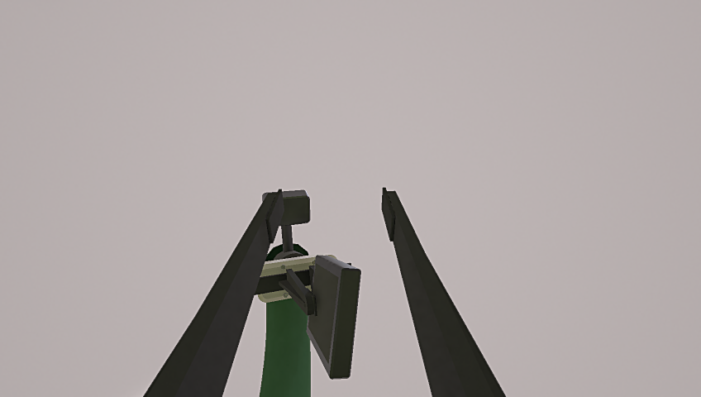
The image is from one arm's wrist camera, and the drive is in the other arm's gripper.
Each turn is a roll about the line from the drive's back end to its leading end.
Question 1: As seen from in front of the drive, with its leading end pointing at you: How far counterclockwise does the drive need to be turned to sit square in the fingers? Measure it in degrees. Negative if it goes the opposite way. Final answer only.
12.8

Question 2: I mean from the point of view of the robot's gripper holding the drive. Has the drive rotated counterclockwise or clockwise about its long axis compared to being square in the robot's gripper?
Counterclockwise

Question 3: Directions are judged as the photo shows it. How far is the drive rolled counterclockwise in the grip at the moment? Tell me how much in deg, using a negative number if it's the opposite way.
-12.8

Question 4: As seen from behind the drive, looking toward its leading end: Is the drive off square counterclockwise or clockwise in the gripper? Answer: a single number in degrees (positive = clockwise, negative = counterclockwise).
-12.8
